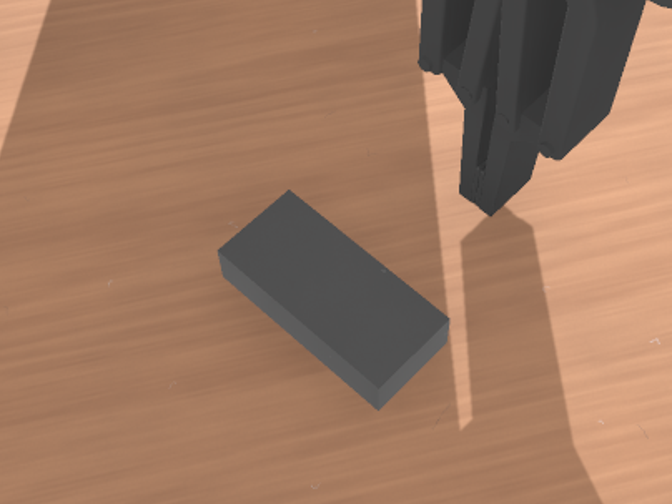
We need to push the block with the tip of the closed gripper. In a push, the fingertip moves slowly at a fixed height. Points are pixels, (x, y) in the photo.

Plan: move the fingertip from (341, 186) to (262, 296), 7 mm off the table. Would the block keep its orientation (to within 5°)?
No

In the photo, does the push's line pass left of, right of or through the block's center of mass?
Left of it

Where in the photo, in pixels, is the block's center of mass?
(332, 297)
